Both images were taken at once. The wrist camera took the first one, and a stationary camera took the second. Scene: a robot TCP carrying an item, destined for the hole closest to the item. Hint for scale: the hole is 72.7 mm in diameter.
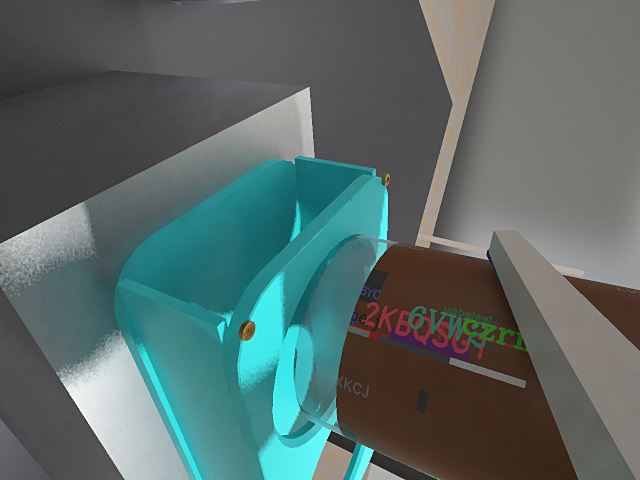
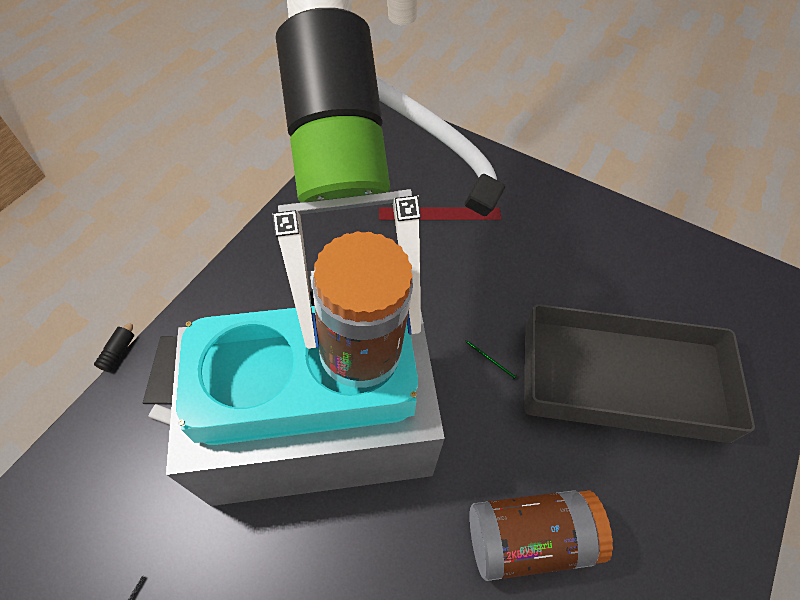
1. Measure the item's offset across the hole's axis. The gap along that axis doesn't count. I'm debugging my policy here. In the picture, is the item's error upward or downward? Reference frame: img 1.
Upward
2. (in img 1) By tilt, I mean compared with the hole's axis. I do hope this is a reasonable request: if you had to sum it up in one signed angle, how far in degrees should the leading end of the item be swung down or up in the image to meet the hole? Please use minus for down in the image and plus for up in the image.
+1.9°
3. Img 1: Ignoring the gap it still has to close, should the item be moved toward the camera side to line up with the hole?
No
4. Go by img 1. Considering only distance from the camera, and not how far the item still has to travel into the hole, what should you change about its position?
Move it farther from the camera
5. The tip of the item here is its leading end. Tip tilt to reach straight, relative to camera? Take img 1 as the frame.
2.6° toward the camera.
